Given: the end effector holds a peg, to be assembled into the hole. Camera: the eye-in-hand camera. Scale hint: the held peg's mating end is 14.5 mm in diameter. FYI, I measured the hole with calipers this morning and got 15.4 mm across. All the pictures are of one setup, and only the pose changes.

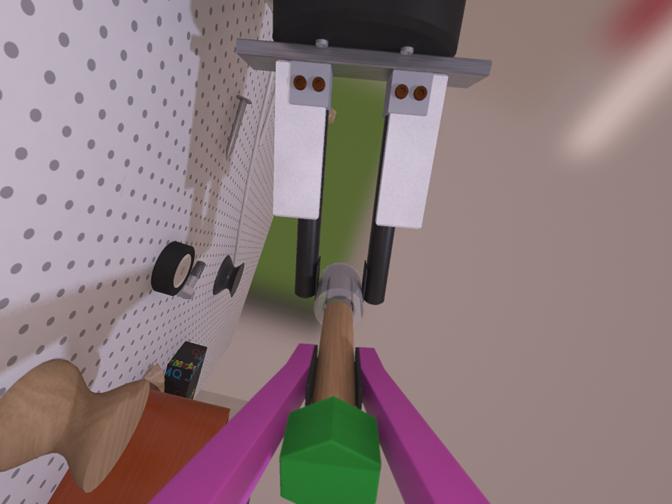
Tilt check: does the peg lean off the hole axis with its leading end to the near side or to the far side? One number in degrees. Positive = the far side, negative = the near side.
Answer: 0.0
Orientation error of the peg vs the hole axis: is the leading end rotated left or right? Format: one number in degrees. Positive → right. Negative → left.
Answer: 0.0
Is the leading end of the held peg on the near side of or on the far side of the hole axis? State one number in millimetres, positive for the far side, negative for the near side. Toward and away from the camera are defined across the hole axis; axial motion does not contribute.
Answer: 0.0
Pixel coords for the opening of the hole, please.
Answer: (338, 310)
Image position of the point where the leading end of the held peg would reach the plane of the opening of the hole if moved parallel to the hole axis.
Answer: (338, 310)
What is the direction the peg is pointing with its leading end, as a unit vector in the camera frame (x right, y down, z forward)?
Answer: [0.04, -0.34, 0.94]

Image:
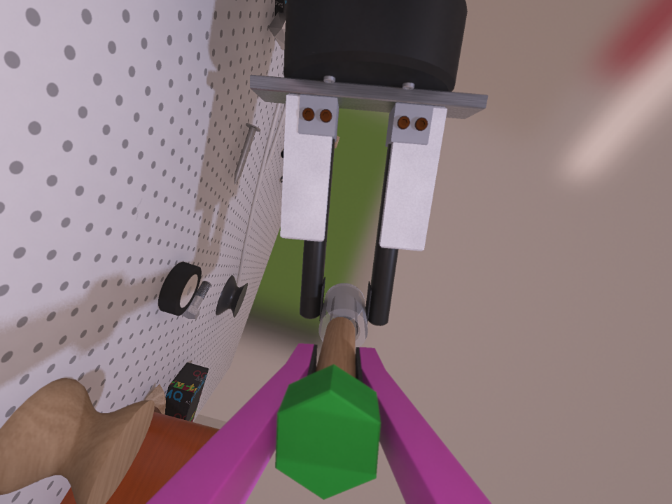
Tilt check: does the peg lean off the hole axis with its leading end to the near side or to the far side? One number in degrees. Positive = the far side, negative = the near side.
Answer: +10.5
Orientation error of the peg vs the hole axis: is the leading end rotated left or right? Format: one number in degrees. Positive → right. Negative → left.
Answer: +1.3
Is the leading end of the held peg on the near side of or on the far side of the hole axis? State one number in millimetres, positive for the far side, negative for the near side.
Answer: -2.2
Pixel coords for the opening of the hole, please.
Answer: (343, 331)
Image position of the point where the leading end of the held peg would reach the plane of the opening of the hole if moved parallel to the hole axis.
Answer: (340, 327)
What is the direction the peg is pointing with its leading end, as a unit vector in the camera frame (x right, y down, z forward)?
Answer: [0.06, -0.09, 0.99]

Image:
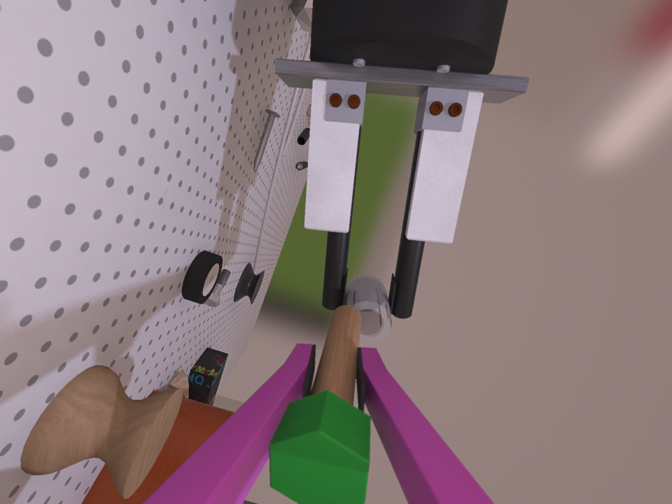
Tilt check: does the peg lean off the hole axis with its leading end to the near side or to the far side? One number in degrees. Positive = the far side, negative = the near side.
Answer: +1.4
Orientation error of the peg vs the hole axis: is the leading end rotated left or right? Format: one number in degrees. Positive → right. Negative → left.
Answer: +2.7
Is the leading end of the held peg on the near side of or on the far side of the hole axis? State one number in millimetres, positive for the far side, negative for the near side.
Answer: -4.6
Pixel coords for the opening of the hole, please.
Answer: (366, 323)
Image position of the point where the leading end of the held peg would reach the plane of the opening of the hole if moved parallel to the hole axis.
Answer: (347, 314)
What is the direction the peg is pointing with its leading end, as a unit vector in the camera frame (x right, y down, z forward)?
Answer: [0.13, -0.29, 0.95]

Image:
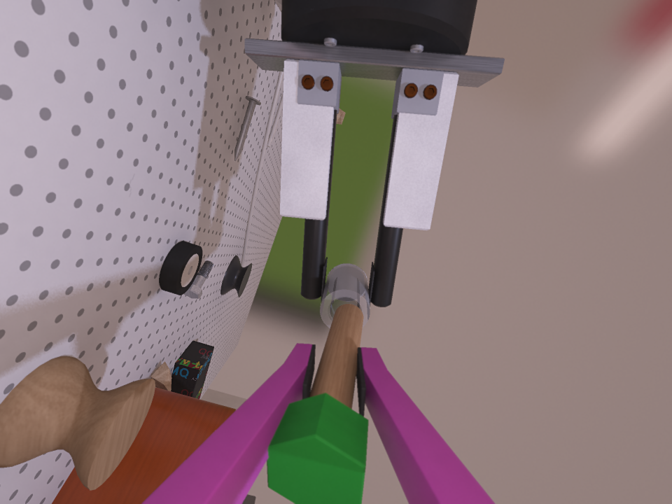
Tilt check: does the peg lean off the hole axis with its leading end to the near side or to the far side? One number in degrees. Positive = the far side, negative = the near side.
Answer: +0.8
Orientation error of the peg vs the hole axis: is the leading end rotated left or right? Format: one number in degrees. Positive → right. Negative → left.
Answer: +5.1
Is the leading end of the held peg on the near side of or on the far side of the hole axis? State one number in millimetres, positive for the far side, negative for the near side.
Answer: +0.8
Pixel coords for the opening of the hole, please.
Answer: (344, 312)
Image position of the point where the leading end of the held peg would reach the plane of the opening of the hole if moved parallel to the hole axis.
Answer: (349, 313)
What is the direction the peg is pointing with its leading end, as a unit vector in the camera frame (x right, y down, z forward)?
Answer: [0.15, -0.32, 0.94]

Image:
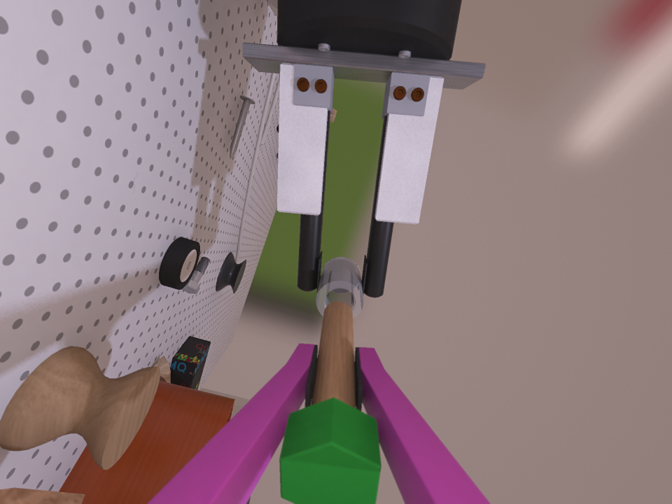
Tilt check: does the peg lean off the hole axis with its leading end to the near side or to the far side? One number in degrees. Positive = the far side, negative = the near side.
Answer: -0.4
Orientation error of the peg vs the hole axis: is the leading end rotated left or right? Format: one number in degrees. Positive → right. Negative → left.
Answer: 0.0
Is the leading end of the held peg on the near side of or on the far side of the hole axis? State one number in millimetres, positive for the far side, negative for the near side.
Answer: +0.1
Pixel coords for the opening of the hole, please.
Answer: (339, 302)
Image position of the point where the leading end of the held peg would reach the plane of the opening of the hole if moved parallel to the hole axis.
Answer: (338, 302)
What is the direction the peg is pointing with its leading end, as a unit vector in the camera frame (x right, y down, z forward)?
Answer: [0.04, -0.35, 0.94]
